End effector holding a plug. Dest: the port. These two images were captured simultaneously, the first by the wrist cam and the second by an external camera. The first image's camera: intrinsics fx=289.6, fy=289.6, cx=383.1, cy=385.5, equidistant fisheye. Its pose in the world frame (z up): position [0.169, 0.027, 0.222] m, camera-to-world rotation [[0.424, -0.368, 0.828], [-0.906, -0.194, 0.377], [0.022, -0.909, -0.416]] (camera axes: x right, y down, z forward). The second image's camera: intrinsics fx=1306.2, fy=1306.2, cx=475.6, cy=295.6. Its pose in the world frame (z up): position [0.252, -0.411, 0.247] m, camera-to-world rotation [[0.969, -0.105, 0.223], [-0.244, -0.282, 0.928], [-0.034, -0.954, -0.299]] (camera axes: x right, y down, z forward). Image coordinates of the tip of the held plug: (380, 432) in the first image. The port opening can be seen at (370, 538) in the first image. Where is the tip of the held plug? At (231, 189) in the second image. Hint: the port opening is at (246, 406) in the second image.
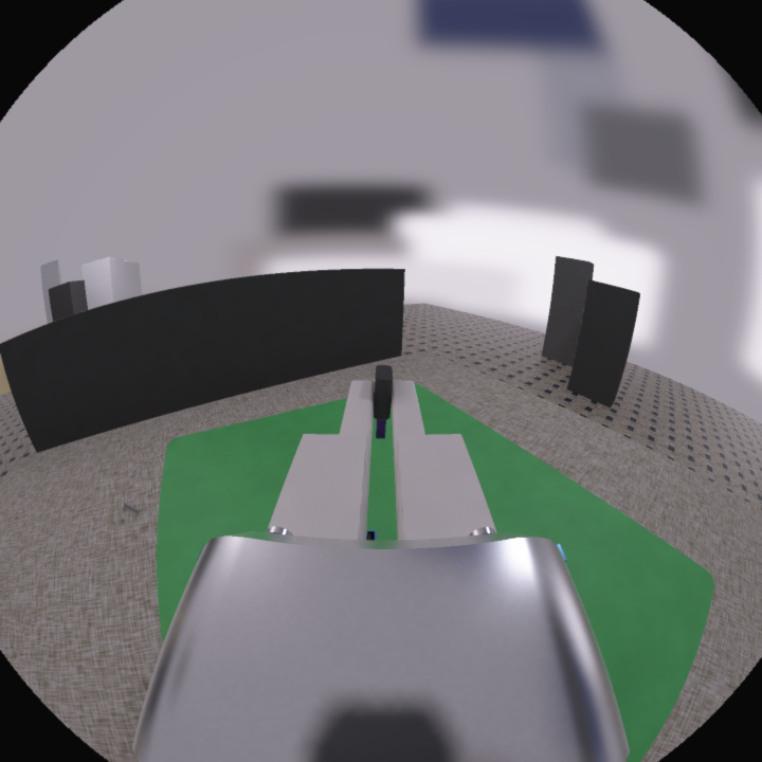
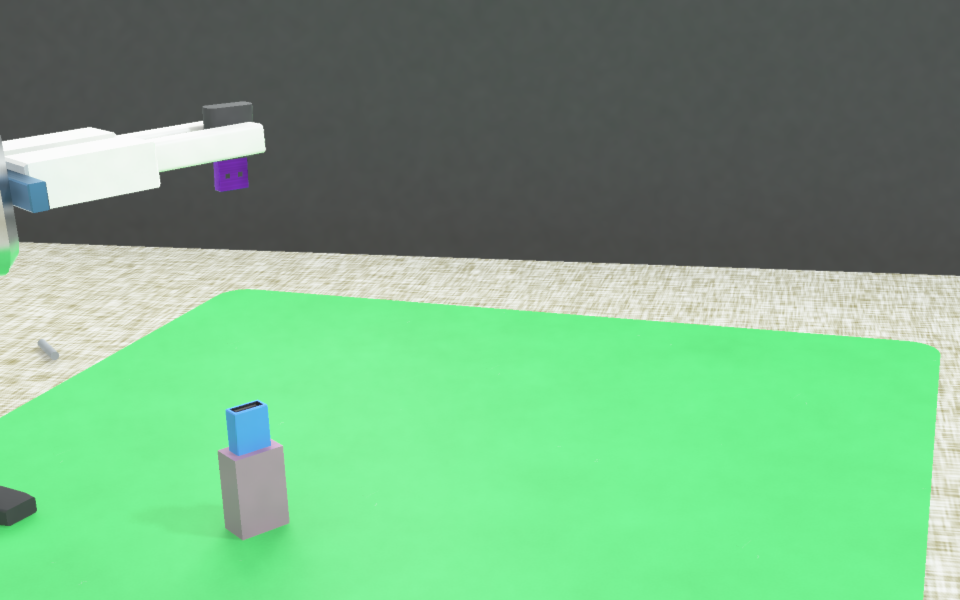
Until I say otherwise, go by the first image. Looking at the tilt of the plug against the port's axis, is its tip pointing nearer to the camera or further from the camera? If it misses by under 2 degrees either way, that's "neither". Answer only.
neither
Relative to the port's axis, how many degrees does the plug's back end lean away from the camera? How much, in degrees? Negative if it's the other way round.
1
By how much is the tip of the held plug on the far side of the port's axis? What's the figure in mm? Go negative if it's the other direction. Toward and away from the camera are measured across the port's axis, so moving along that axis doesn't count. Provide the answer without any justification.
0
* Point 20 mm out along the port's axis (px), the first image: (370, 521)
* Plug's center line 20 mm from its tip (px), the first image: (382, 395)
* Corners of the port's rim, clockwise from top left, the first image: (367, 531), (374, 531), (374, 546), (366, 545)
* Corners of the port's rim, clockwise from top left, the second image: (228, 409), (257, 400), (263, 404), (235, 412)
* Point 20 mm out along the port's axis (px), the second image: (242, 359)
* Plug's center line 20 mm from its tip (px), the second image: (229, 136)
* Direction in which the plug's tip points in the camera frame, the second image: [-0.01, 0.95, 0.31]
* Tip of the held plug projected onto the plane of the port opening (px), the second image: (252, 410)
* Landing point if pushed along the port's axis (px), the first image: (378, 539)
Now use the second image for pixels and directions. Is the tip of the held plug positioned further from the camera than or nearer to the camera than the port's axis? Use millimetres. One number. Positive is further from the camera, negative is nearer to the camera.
-5
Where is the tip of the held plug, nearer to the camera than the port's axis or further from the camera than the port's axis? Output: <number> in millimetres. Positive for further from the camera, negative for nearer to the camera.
-5
